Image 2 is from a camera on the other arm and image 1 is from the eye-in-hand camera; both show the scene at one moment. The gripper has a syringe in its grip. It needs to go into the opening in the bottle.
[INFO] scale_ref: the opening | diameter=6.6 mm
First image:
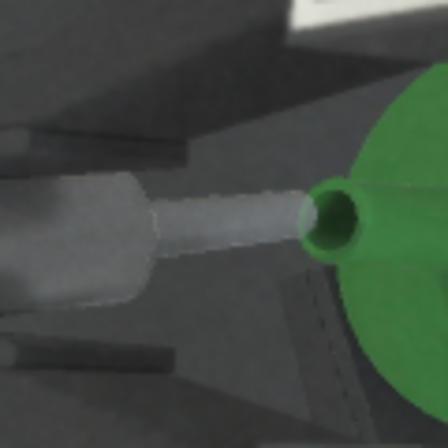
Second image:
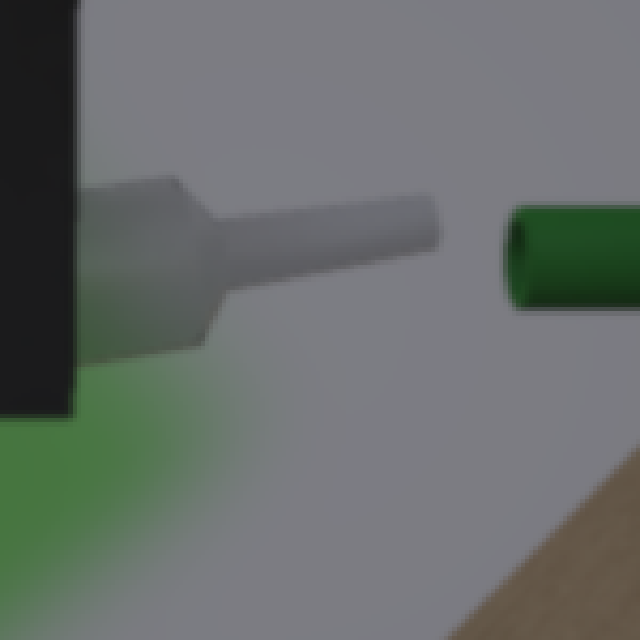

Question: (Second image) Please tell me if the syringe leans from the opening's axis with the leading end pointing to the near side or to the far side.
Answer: far side

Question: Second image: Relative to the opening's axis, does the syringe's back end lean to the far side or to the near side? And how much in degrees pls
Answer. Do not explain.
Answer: 7° to the near side

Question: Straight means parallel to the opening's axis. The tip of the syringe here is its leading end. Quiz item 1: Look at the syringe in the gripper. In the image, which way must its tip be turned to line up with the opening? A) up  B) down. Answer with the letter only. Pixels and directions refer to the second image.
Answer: B
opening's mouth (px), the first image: (330, 220)
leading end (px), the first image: (299, 213)
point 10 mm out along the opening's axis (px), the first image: (254, 214)
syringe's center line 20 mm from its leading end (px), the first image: (122, 232)
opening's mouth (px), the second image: (515, 258)
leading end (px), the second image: (430, 221)
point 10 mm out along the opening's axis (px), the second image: (398, 257)
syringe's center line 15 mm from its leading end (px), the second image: (257, 249)
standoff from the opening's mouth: 7.4 mm
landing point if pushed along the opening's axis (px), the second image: (517, 221)
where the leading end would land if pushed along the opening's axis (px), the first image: (356, 218)

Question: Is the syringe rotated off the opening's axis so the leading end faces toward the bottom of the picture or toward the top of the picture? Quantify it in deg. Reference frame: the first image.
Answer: 9° up

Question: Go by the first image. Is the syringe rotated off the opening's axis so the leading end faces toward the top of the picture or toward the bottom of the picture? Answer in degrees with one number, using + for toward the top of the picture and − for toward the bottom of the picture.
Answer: 9
